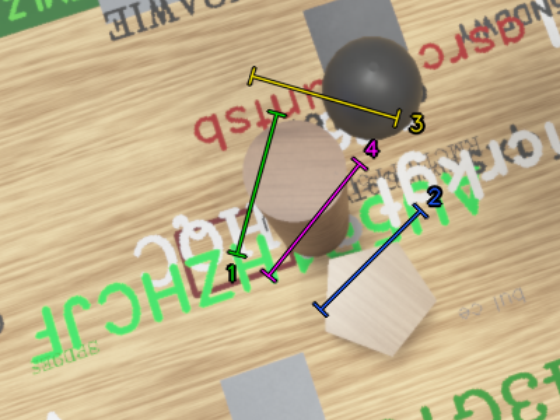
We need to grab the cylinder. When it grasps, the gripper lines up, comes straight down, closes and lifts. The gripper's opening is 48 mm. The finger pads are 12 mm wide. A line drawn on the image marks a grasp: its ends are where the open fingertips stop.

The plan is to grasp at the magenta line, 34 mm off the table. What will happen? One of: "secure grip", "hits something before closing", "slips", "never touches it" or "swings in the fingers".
secure grip
